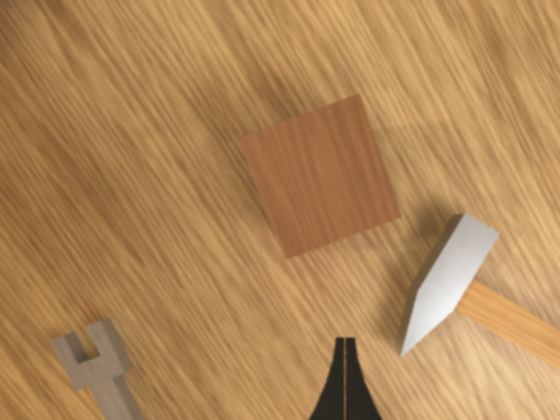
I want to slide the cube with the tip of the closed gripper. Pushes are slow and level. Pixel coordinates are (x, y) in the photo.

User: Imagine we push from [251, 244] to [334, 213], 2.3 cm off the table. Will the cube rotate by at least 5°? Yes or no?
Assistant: Yes
